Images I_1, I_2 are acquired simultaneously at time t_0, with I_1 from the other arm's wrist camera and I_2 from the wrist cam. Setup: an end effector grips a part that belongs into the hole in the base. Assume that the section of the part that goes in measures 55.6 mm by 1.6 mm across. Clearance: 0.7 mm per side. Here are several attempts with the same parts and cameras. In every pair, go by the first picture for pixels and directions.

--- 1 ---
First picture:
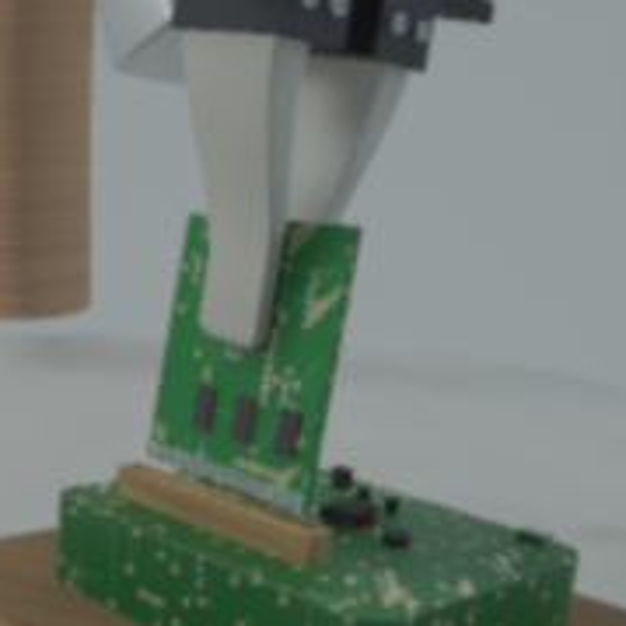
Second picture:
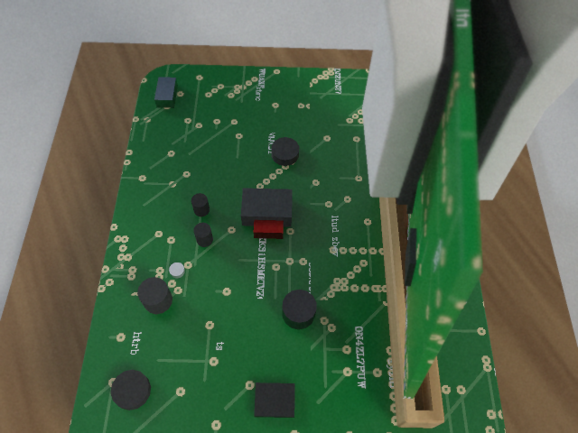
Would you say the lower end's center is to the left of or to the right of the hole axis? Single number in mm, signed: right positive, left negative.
0
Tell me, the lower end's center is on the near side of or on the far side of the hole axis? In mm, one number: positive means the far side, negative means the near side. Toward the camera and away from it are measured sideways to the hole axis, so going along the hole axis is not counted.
-1
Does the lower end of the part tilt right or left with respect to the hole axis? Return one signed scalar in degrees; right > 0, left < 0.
-5
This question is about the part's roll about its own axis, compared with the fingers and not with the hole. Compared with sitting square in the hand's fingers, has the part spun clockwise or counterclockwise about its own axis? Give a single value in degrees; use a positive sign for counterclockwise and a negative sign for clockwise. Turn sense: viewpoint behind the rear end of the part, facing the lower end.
-7
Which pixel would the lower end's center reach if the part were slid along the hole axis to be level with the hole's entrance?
[219, 494]

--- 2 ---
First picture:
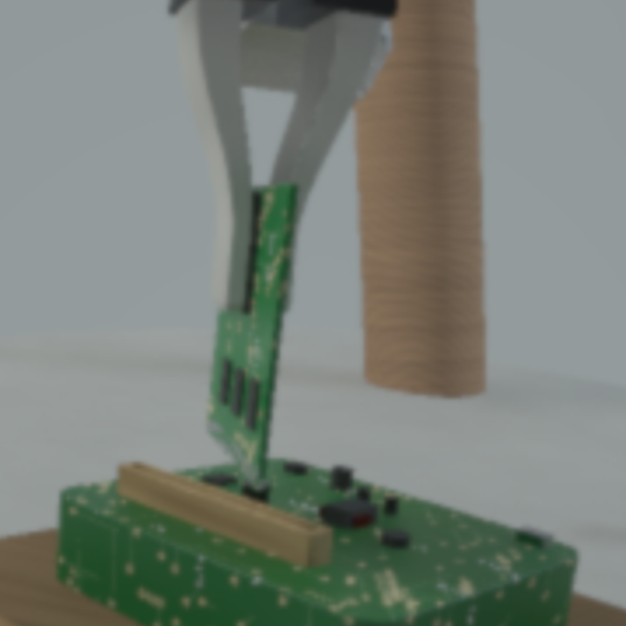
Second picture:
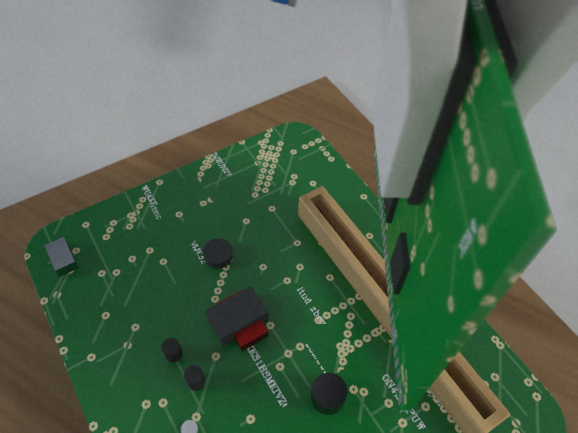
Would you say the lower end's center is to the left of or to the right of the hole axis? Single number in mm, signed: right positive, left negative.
+2
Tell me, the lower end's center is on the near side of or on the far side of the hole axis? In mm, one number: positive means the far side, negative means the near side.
-1
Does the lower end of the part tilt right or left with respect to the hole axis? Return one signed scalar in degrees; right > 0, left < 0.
-1
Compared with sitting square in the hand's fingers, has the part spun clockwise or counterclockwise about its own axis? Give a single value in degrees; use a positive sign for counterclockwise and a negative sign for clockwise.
0
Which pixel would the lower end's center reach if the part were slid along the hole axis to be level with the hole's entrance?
[228, 496]

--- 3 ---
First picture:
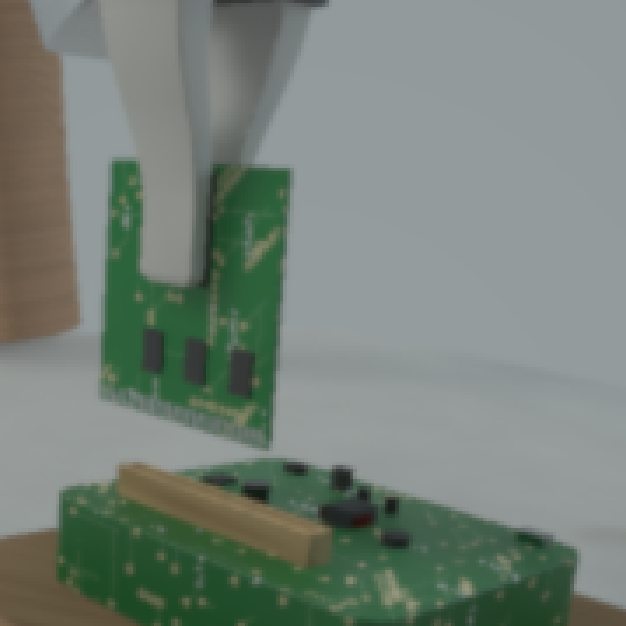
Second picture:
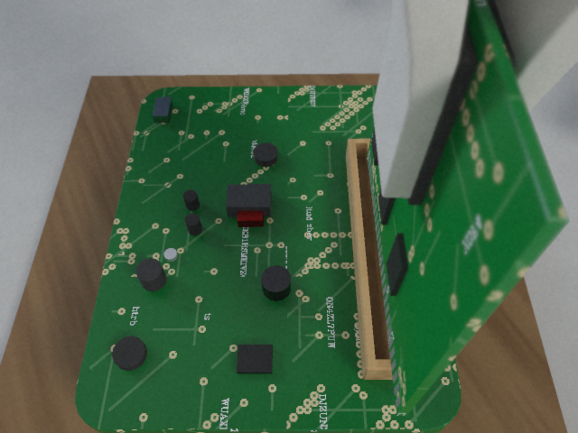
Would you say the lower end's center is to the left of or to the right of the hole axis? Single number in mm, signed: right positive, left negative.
-10
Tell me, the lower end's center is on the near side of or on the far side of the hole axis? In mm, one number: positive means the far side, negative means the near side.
+11
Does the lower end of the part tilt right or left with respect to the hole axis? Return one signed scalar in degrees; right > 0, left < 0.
+1
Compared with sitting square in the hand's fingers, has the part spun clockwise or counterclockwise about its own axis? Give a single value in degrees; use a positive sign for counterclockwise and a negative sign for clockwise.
+1
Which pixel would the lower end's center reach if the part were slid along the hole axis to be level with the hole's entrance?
[174, 478]

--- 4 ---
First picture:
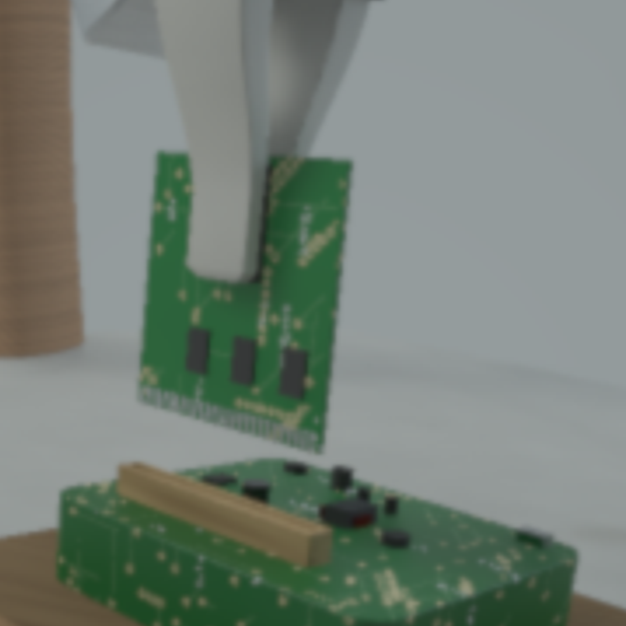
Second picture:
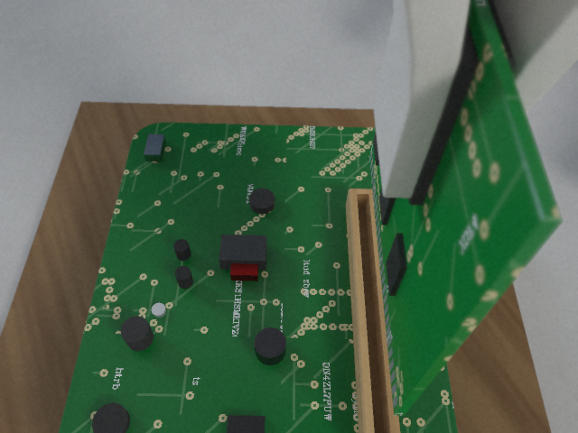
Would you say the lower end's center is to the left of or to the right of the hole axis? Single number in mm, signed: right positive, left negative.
0
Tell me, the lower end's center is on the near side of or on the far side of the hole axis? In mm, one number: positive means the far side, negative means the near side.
0
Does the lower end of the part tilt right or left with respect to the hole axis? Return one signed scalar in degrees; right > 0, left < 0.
0
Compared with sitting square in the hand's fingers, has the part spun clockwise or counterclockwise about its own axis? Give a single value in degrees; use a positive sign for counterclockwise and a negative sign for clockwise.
0
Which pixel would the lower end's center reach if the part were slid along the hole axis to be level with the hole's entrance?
[217, 493]
